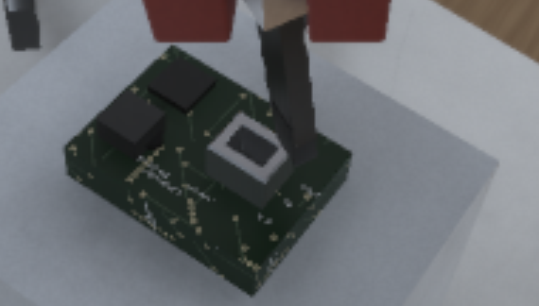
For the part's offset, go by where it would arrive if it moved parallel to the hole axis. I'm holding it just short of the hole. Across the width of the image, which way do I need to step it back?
To the left.

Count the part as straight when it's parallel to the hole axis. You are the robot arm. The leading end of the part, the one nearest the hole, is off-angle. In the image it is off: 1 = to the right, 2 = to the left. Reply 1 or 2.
1

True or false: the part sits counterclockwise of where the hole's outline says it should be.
False.

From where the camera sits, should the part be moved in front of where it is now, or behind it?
behind

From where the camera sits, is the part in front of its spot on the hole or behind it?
in front
